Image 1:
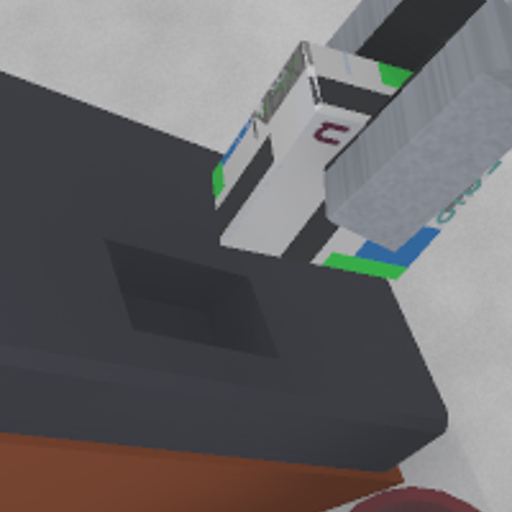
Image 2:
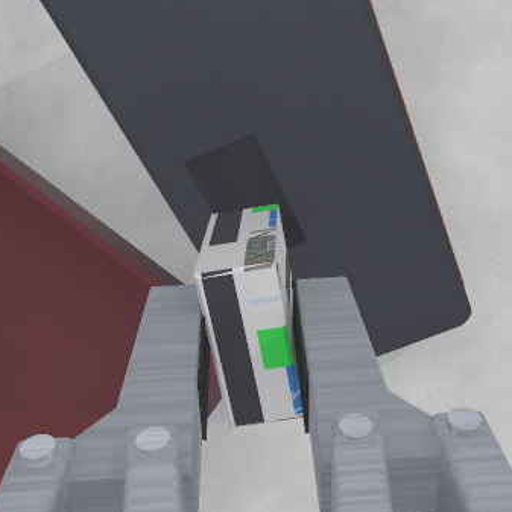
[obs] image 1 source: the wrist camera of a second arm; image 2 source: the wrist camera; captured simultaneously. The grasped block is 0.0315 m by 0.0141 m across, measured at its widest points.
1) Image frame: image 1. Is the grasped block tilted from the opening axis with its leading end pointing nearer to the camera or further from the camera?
further
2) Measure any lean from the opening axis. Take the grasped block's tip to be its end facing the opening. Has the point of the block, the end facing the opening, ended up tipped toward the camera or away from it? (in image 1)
Away from it
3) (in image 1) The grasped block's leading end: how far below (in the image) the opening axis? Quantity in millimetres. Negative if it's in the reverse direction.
2.2
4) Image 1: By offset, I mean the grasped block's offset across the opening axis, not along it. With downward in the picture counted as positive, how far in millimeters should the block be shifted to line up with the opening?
-2.2 mm
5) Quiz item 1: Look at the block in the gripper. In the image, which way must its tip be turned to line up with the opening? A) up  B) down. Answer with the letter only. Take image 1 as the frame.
A
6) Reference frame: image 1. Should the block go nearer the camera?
Yes
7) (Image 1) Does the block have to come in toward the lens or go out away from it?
in
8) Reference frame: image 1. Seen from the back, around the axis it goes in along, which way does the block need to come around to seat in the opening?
Counterclockwise
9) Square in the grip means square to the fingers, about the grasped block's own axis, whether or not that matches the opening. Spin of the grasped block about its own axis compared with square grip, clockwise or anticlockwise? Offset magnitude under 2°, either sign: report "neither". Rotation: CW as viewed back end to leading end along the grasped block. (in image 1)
anticlockwise
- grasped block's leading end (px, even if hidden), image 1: (303, 230)
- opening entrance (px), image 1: (195, 301)
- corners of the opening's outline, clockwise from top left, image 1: (104, 238), (248, 277), (280, 359), (133, 329)
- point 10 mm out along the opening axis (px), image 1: (236, 267)
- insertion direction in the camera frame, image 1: [-0.71, 0.59, 0.39]
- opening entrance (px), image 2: (248, 203)
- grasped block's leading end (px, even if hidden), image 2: (258, 275)
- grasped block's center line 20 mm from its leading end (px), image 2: (254, 318)
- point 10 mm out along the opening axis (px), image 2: (252, 229)
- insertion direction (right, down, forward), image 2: [-0.15, -0.59, 0.79]
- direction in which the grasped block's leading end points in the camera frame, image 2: [-0.01, -0.33, 0.94]
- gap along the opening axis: 22.8 mm
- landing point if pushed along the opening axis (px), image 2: (248, 213)
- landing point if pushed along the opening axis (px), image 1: (208, 308)
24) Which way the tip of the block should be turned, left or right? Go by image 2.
It should be turned to the left.
